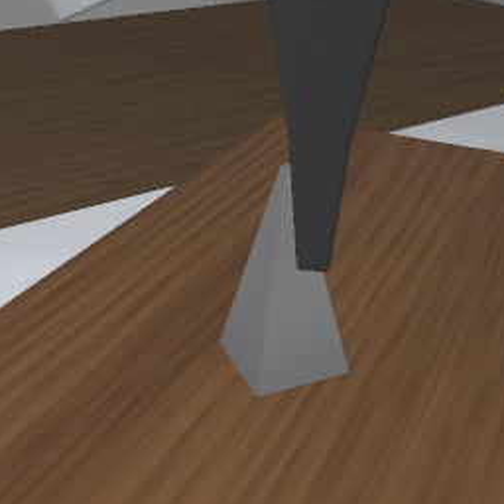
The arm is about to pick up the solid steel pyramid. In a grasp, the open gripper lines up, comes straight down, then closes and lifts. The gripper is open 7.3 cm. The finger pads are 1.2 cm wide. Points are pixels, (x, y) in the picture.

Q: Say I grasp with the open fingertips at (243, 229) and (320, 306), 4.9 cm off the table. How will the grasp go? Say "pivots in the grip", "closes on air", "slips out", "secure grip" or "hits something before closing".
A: secure grip
